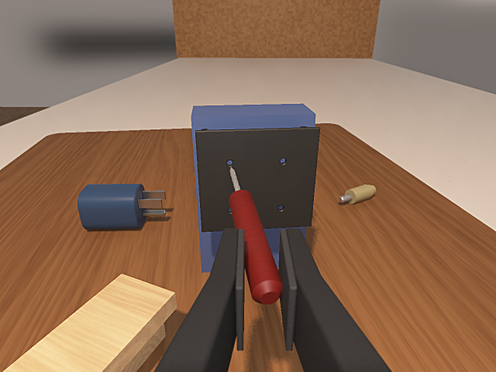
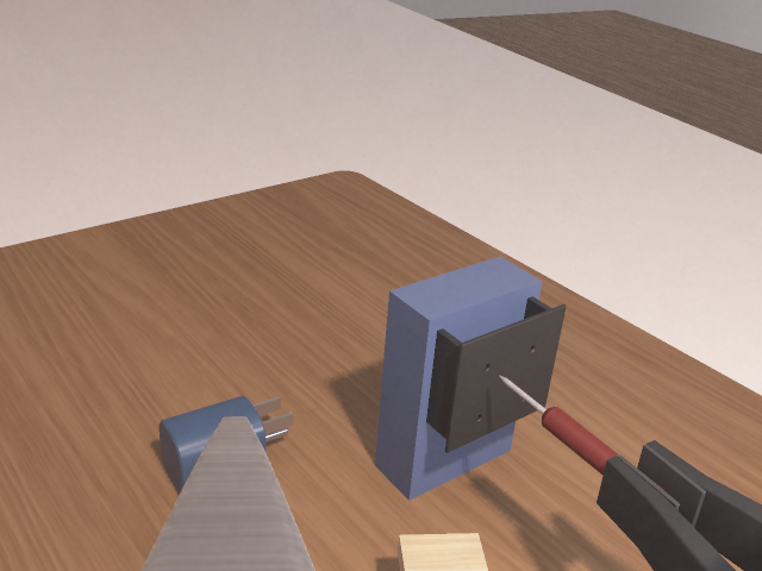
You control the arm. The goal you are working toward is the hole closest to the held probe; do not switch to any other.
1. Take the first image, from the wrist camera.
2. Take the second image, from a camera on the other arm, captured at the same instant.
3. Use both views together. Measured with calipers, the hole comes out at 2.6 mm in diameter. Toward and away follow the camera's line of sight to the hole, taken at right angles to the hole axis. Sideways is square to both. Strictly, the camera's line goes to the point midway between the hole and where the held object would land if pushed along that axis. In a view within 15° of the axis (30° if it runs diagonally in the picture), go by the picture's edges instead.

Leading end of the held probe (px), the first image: (231, 167)
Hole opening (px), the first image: (229, 163)
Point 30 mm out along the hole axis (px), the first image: (234, 192)
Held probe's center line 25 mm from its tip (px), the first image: (240, 199)
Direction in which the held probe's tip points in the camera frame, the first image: [-0.18, -0.52, 0.84]
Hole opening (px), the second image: (486, 367)
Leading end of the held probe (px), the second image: (498, 375)
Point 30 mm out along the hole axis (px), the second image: (544, 410)
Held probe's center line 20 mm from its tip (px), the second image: (539, 407)
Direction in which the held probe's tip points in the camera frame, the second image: [-0.63, -0.51, 0.59]
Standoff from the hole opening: 6.3 mm
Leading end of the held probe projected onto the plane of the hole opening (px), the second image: (487, 366)
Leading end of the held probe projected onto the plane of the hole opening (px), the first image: (230, 162)
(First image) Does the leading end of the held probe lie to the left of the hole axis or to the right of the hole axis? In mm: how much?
0.2 mm right
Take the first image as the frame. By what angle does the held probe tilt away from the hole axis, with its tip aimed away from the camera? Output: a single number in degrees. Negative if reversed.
-7
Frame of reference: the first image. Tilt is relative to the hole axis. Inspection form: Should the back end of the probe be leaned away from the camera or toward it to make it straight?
The back end should be leaned 7° toward the camera.
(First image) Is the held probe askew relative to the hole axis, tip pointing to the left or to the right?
Left
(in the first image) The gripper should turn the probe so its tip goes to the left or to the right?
So the tip goes to the right.
